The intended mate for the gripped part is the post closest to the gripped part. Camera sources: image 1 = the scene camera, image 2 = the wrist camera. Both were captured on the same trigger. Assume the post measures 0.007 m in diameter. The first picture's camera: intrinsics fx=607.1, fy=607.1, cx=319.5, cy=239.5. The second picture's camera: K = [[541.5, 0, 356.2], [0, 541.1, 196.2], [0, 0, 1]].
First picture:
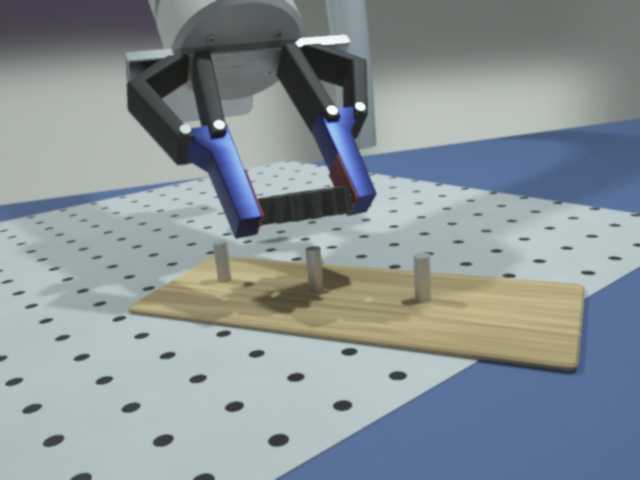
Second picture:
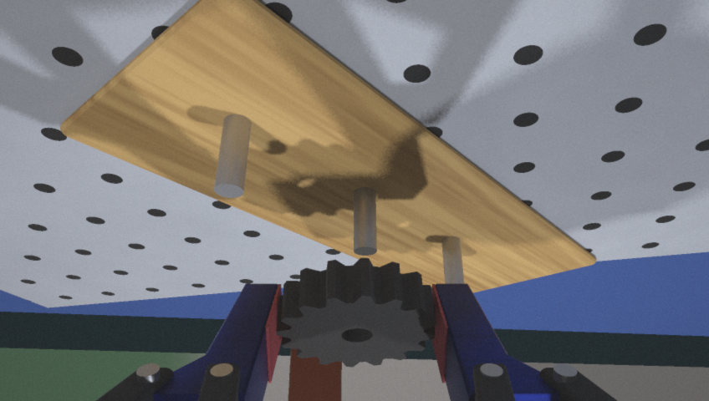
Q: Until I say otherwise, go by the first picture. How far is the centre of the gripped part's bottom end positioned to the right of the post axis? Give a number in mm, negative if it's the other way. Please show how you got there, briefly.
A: Leading end at (304, 217), post at (312, 248)
Gap along the axis ≈ 15.2 mm
Pushed straight on, it lands at (307, 249)
Its miss has a component of 6.0 px to the left
Scale that way ≈ 2.21 px/mm
Offset = 6.0 / 2.21 = 2.7 mm
Answer: -2.7
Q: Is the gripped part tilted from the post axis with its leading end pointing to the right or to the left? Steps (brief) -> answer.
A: Leading end at (304, 217)
10 mm back along its center line: (300, 194)
If it were straight, that would be at (302, 195)
The difference has a component of 1.2 px to the left
At about 2.26 px/mm, that's 1.2 / 2.26 = 0.5 mm
Its back end leans asin(0.5 / 10) = 3° that way, so its leading end points to the right
Answer: right
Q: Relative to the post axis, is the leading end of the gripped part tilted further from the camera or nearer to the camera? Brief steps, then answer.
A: Leading end at (304, 217)
10 mm back along its center line: (300, 194)
If it were straight, that would be at (302, 195)
The difference has a component of 1.0 px further from the camera
At about 0.52 px/mm, that's 1.0 / 0.52 = 1.9 mm
Its back end leans asin(1.9 / 10) = 11° that way, so its leading end points nearer to the camera
Answer: nearer
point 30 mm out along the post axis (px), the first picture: (307, 183)
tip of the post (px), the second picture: (365, 251)
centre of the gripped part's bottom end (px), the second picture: (356, 299)
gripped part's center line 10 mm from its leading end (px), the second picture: (356, 331)
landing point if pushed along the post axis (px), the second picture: (356, 250)
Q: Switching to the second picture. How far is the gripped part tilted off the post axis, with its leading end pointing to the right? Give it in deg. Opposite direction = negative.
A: -1
